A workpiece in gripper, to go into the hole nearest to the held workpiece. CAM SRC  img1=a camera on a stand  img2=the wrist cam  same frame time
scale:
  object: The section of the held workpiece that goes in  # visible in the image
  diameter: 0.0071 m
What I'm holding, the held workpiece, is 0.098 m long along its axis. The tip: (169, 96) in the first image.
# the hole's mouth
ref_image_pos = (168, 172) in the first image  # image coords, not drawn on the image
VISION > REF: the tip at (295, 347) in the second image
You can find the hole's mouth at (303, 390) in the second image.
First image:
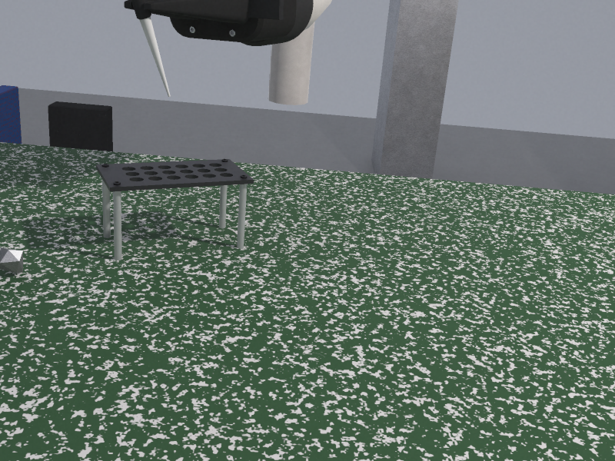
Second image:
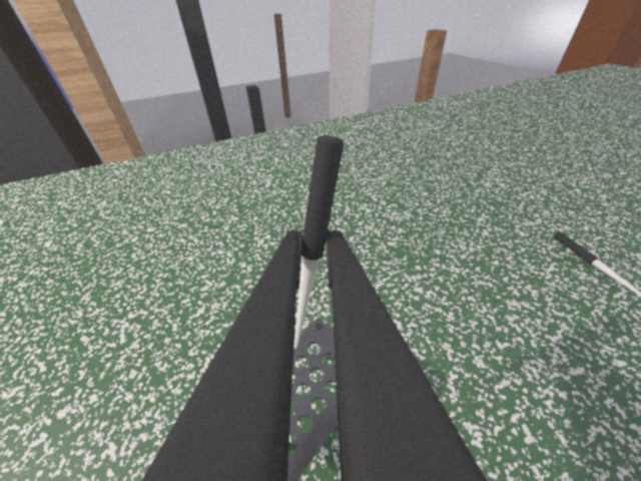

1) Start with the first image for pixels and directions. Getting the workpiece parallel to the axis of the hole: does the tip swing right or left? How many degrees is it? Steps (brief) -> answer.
Tip at (169, 96)
50 mm back along its center line: (145, 21)
If it were straight, that would be at (170, 18)
The difference has a component of 24.3 px left
At about 1.62 px/mm, that's 24.3 / 1.62 = 15.0 mm
Its top leans asin(15.0 / 50) = 17° that way, so its tip points right
So: 17 deg left
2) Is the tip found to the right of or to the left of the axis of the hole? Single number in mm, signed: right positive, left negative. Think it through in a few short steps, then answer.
Tip at (169, 96), hole at (168, 172)
Gap along the axis ≈ 52.5 mm
Pushed straight in, it lands at (168, 172)
Its miss has a component of 0.5 px left
Scale that way ≈ 1.48 px/mm
Offset = 0.5 / 1.48 = 0.3 mm
So: -0.3
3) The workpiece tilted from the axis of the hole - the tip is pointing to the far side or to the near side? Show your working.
If it were straight, the workpiece would be seen about 79° from end-on
It's seen about 74° from end-on
Its top leans 79 - 74 = 5° to the near side, so its tip points to the far side
So: far side
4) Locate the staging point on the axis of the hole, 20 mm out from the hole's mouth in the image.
(169, 143)
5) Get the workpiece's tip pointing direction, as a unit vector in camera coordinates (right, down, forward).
[0.20, 0.85, 0.49]
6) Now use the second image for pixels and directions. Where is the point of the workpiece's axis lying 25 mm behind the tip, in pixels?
(302, 307)
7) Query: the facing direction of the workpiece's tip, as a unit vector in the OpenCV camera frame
[-0.15, 0.88, 0.45]
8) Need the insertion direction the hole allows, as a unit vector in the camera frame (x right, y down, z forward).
[0.04, 0.74, 0.67]
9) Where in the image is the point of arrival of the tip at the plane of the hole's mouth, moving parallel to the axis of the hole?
(303, 389)
